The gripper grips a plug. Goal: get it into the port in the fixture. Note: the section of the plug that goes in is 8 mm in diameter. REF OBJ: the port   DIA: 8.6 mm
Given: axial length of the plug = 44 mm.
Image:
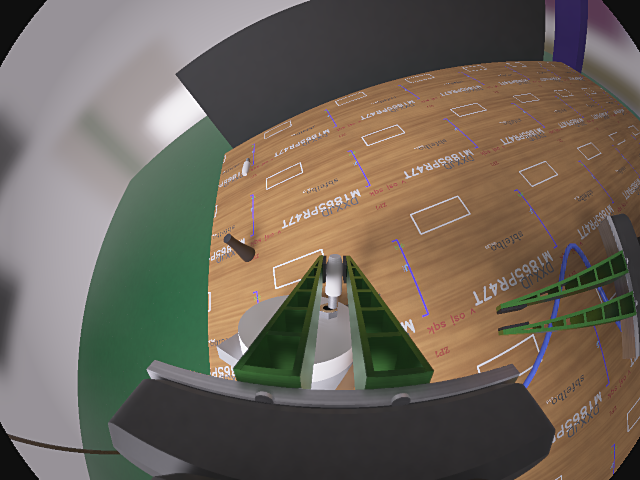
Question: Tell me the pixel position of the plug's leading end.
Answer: (332, 307)
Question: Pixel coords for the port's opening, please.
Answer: (328, 307)
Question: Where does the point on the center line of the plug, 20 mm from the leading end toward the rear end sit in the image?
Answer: (333, 285)
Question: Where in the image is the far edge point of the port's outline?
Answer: (328, 305)
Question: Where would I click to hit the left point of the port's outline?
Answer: (322, 307)
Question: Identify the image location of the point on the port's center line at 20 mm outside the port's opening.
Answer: (329, 285)
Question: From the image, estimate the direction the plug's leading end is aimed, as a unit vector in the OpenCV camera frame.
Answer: [-0.02, 0.94, 0.33]
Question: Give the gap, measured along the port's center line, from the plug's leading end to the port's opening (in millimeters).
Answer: 1.8
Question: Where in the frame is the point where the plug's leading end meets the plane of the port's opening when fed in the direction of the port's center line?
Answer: (332, 309)
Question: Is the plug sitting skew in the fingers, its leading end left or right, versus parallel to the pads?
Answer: Left
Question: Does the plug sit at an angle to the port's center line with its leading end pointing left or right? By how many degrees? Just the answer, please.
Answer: 0°
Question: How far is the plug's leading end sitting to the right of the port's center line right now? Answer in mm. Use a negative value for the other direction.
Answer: +3.8
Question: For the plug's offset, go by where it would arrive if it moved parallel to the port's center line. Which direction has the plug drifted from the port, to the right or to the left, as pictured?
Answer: It has drifted to the right.
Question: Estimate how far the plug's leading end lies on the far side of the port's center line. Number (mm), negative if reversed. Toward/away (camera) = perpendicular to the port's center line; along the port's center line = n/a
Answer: -1.4
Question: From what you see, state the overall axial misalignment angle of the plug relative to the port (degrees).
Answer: 5
